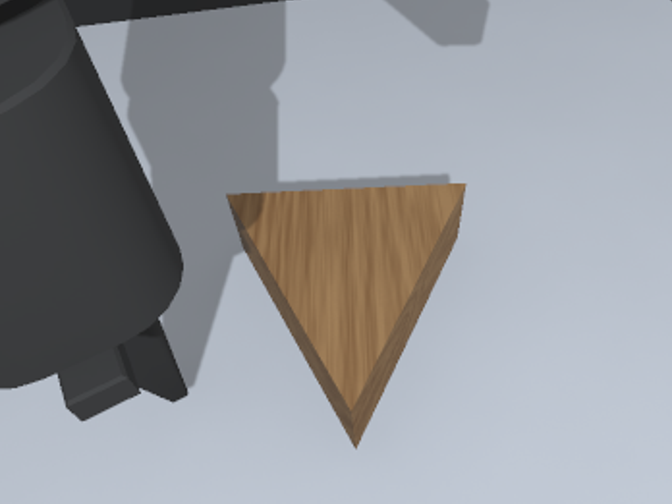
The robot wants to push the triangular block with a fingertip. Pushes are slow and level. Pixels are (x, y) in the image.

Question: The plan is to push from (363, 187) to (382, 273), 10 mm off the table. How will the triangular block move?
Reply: It slides, and turns clockwise by about 30° (seen from above).
